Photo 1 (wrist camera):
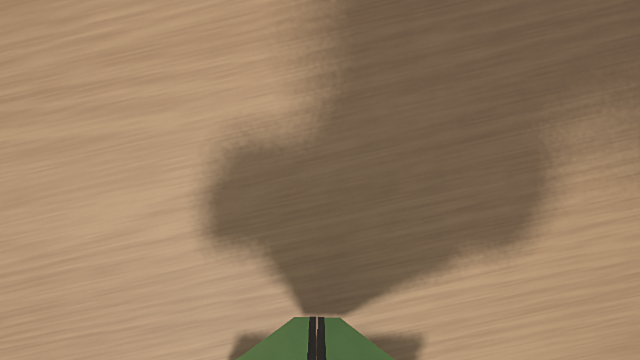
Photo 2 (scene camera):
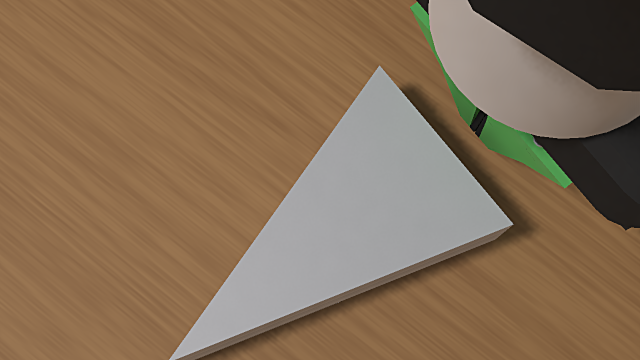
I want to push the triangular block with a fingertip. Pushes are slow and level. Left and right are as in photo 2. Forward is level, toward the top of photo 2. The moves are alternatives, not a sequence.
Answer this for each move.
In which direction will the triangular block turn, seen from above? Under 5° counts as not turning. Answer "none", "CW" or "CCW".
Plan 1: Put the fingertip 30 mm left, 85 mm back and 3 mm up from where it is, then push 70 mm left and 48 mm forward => CW
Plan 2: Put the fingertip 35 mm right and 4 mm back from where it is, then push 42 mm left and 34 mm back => CW
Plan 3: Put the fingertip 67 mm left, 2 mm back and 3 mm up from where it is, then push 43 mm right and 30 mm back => CW
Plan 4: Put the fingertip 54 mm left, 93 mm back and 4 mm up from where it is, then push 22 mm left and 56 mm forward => CW
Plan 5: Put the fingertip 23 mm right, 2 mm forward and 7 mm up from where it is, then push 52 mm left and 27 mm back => none
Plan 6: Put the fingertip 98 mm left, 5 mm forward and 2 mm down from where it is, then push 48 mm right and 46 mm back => CCW
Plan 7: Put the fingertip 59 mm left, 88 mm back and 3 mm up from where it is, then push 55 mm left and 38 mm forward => CW
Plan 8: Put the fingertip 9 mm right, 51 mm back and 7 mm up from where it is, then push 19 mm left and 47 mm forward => CCW
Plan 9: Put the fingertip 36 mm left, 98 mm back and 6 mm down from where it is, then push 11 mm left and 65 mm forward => CW
